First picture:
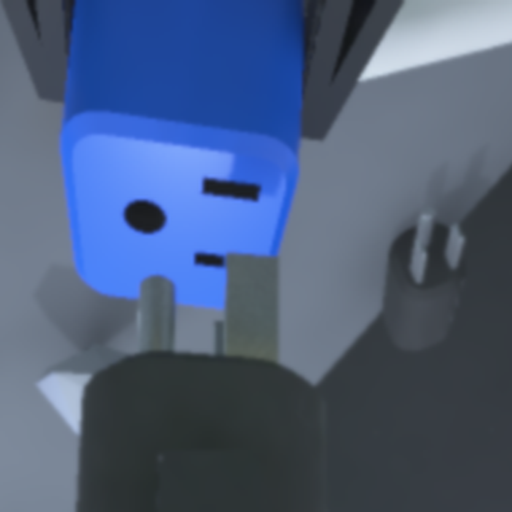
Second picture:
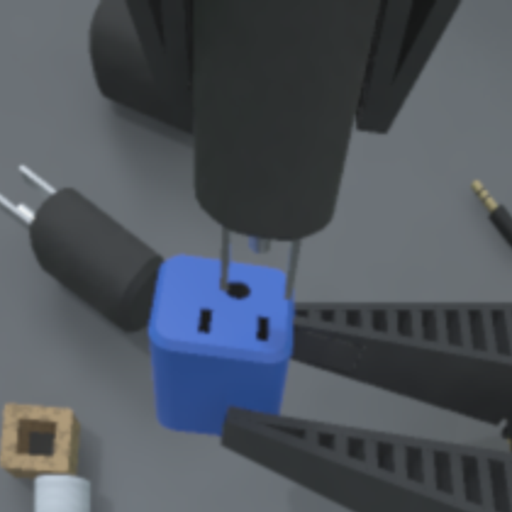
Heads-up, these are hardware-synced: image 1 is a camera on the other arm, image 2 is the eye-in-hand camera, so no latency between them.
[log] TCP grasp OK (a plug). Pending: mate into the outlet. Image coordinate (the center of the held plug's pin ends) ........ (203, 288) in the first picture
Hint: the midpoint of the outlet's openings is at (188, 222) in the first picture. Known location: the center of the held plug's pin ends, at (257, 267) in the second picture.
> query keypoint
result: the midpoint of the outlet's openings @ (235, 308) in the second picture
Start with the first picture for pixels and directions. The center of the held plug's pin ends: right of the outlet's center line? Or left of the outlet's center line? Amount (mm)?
Right, 2.7 mm
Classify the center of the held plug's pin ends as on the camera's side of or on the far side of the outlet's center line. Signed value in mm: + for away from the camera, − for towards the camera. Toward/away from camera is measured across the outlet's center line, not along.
-3.8
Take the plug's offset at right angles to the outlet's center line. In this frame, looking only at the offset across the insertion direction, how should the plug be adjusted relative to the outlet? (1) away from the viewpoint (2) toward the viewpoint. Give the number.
1
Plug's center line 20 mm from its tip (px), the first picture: (201, 433)
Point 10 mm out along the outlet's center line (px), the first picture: (183, 287)
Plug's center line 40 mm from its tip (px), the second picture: (282, 29)
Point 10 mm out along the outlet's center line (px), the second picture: (238, 268)
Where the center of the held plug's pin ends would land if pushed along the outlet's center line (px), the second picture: (252, 318)
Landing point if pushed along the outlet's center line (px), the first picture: (209, 202)
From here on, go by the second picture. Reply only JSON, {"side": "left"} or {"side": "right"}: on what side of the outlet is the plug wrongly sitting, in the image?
{"side": "right"}
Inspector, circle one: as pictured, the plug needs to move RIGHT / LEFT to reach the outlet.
Left
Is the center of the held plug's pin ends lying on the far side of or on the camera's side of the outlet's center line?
Camera's side
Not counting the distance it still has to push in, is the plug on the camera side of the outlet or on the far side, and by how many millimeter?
On the camera side, 2.5 mm.
